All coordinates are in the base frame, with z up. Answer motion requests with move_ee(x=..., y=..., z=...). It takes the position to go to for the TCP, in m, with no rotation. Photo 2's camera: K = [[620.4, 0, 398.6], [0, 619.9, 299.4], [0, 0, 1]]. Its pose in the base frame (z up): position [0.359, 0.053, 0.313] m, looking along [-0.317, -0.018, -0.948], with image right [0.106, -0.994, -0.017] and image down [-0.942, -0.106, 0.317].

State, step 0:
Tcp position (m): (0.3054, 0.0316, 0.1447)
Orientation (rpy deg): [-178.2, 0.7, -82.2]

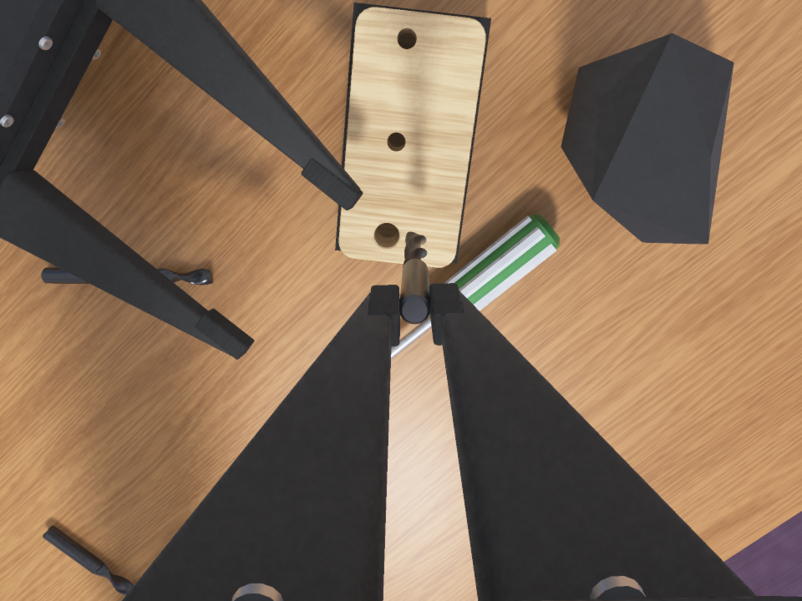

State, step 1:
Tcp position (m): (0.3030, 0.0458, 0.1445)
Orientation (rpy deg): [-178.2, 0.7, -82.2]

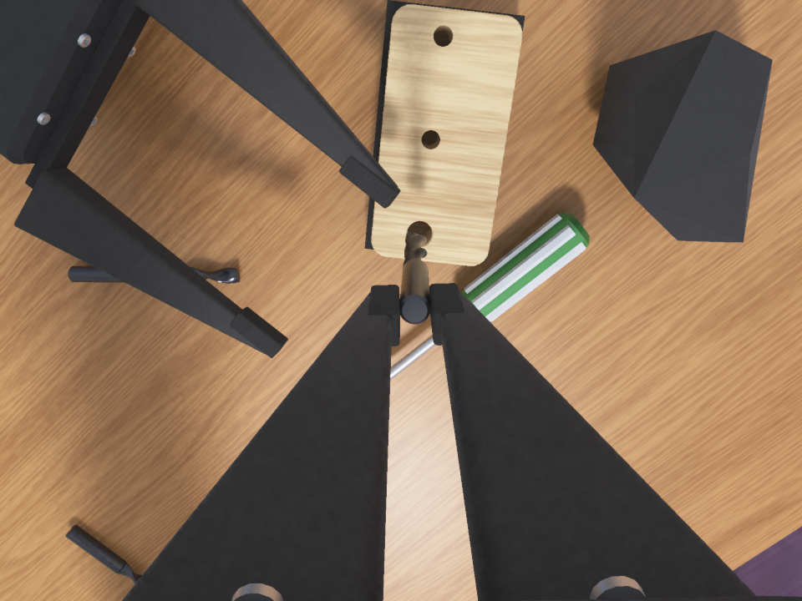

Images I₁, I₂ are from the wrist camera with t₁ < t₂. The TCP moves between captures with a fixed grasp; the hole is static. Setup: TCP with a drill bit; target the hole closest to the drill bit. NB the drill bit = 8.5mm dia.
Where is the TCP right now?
(0.3030, 0.0458, 0.1445)
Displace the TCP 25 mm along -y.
move_ee(x=0.3030, y=0.0208, z=0.1445)
